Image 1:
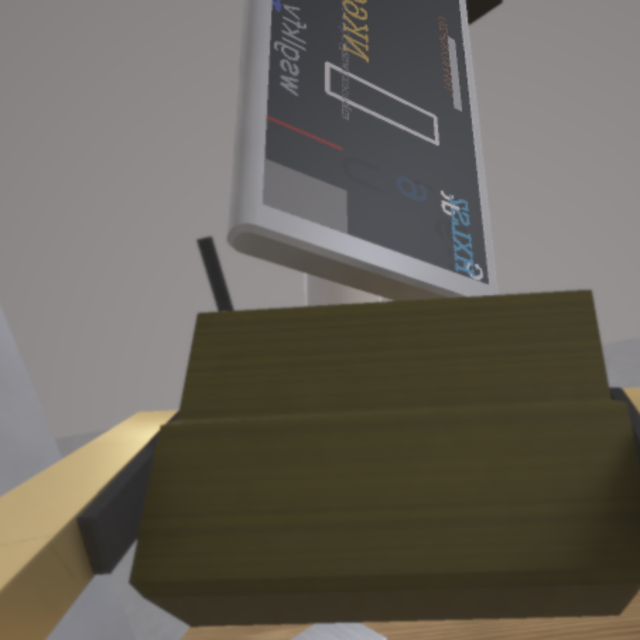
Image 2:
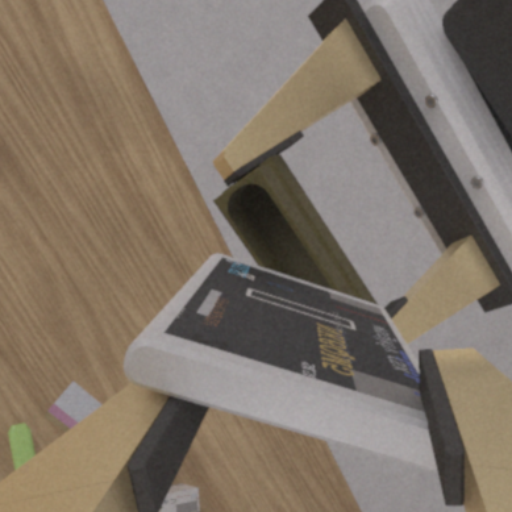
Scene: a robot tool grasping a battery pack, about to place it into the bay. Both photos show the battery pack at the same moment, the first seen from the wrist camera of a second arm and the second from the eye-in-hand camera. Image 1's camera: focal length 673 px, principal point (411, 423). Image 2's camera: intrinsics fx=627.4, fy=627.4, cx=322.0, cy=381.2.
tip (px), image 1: (376, 284)
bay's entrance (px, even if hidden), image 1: (396, 331)
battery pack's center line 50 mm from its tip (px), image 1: (370, 68)
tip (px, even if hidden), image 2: (298, 292)
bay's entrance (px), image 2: (296, 274)
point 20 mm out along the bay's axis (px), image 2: (286, 290)
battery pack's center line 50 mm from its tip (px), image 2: (299, 340)
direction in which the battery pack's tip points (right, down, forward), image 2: [-0.04, -0.33, 0.94]
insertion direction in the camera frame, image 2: [0.08, -0.37, 0.93]
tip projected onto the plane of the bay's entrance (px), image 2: (301, 284)
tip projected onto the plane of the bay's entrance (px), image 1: (375, 332)

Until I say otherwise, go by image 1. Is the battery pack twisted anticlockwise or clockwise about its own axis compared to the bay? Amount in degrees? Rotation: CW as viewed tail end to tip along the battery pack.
anticlockwise, 37.6°

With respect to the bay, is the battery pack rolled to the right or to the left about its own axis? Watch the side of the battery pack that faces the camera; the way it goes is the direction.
right

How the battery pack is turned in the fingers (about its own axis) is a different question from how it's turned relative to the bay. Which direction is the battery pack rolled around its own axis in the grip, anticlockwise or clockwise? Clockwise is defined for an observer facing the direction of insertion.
clockwise

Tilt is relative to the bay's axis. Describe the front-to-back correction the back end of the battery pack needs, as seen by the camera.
Leaning away from the camera

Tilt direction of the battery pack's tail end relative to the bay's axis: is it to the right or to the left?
left

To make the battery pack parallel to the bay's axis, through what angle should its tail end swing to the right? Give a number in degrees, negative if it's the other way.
2.6

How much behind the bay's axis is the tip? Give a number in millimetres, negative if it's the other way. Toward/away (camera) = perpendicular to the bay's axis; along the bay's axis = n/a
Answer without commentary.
1

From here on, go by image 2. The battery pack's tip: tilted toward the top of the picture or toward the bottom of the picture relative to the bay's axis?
down
